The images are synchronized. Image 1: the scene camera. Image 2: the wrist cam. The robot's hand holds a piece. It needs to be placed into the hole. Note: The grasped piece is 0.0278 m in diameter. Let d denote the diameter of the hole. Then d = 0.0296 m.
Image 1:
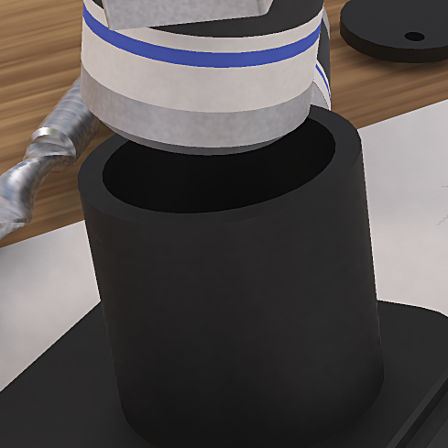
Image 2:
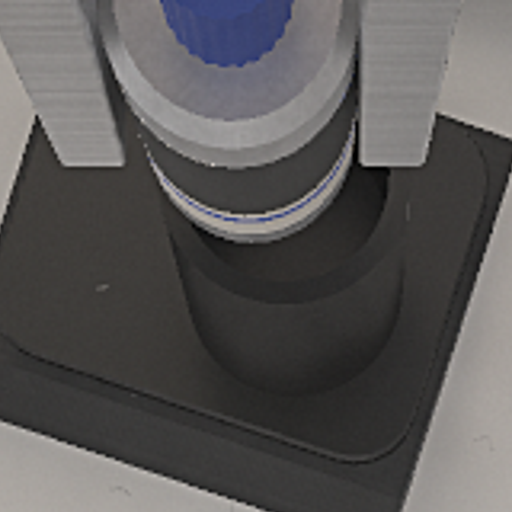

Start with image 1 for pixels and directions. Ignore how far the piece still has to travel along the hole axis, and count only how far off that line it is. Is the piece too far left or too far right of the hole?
left

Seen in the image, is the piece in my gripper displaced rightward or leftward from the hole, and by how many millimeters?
Leftward, 2.1 mm

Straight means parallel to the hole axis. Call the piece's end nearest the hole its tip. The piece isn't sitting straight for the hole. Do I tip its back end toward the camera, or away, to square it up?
Away

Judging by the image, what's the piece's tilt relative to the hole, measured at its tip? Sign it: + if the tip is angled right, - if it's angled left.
-12°

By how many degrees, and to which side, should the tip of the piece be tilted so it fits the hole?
12° to the right

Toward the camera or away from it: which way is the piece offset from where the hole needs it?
Toward

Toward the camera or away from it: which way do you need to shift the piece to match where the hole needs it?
Away

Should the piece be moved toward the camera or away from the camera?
away from the camera
